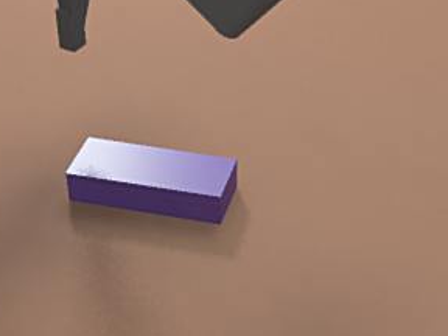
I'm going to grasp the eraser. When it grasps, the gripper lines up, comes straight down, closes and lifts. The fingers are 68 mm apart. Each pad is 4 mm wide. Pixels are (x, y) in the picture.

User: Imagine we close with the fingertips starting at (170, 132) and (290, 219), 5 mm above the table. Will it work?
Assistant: No.
